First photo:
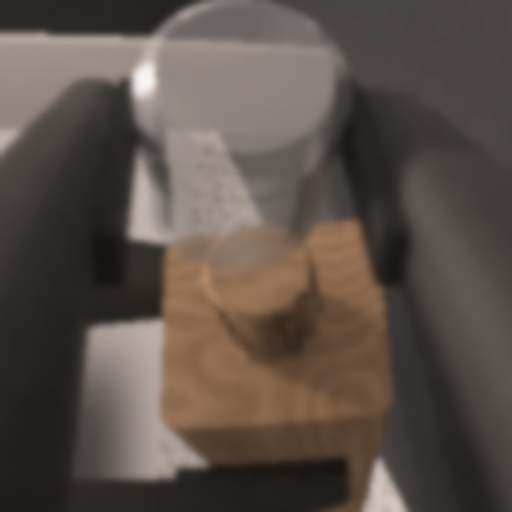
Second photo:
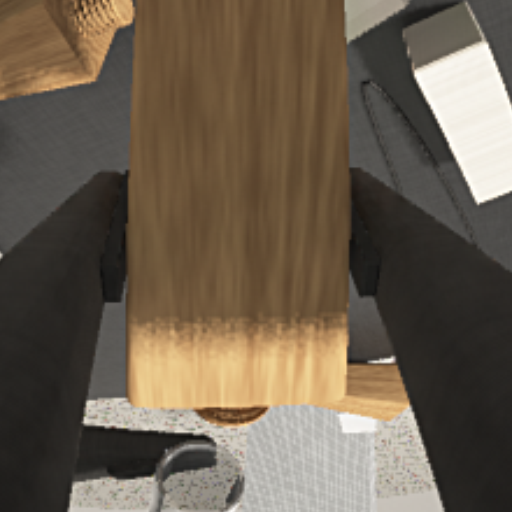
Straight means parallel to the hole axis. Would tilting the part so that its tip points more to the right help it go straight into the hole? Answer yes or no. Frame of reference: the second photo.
no
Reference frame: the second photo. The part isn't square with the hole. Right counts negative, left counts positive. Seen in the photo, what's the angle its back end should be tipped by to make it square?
-13°
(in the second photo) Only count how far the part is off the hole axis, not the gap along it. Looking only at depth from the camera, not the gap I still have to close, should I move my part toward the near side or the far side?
Toward the near side.
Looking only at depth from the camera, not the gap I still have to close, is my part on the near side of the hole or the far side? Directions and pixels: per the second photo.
It's on the far side.
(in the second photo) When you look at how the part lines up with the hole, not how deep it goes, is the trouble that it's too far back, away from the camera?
Yes
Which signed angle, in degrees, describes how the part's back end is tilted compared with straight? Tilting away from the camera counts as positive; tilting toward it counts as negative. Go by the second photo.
+8°
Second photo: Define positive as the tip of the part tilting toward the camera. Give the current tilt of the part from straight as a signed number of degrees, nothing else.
8
